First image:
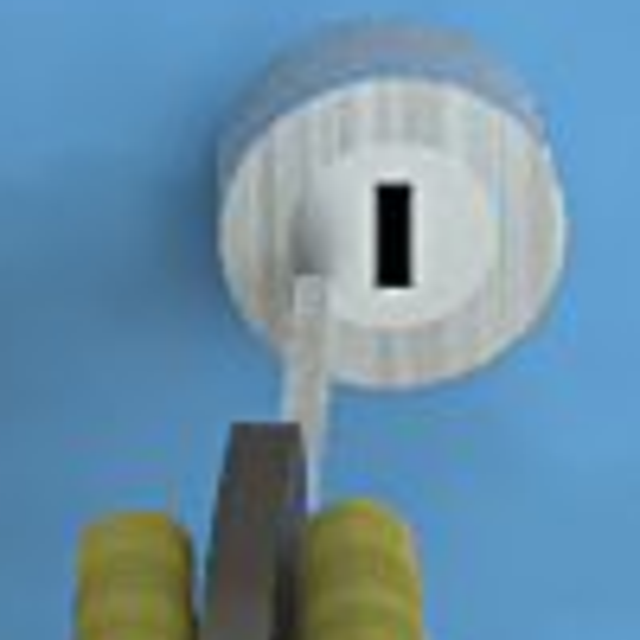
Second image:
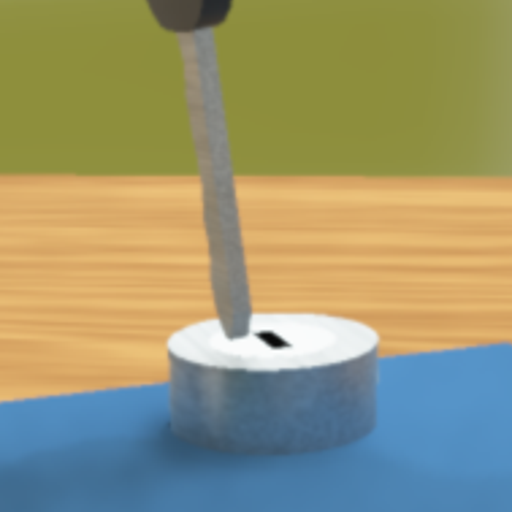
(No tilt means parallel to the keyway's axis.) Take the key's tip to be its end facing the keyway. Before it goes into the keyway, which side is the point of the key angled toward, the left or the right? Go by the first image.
It's angled toward the right.
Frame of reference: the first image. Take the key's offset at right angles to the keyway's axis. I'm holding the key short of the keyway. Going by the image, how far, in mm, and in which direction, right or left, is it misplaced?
5 mm, left
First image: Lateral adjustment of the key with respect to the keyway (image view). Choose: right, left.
Right
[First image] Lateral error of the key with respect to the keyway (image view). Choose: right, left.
Left
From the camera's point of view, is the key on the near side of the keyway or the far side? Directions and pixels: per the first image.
The far side.
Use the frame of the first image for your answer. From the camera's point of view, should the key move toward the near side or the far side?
Toward the near side.
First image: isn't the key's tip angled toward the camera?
no
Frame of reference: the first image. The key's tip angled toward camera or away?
away
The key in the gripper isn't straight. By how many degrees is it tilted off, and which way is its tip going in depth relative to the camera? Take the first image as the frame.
6°, tip away from the camera
